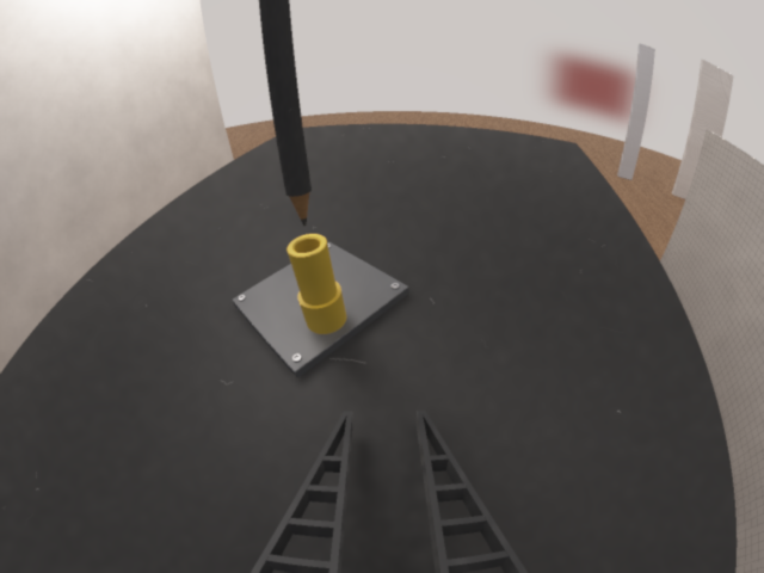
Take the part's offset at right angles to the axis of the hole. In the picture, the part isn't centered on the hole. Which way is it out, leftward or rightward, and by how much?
Rightward, 1.1 mm

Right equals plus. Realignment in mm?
-1.1 mm

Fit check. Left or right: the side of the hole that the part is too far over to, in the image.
Right

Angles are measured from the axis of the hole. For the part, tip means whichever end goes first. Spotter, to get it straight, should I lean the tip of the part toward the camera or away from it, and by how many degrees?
Away from the camera, 2°

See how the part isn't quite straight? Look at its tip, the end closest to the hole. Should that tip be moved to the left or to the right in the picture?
Right

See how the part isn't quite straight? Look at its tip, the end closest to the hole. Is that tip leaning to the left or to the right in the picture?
Left

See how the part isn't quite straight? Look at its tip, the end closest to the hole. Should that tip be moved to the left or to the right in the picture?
Right
